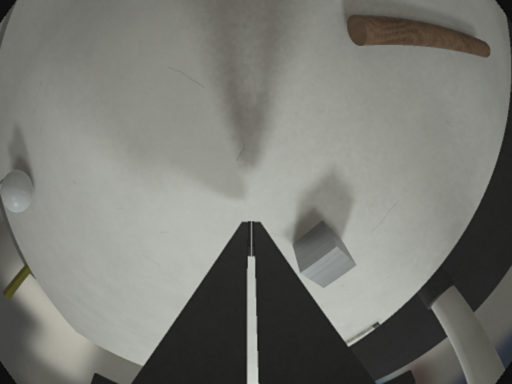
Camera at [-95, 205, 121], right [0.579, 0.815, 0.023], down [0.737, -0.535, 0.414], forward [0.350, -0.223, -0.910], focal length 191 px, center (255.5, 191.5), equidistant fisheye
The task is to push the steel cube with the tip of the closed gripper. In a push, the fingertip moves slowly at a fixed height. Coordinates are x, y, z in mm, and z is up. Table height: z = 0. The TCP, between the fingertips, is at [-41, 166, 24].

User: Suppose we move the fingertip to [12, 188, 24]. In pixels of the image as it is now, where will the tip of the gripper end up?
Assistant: [318, 257]

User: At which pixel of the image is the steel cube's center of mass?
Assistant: [323, 255]

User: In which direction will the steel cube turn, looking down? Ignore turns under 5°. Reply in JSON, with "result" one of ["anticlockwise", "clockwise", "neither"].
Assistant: {"result": "neither"}

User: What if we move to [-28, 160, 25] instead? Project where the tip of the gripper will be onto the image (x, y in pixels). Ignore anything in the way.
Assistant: [256, 243]

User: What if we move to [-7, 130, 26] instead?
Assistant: [238, 278]

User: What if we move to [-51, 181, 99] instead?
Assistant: [278, 331]
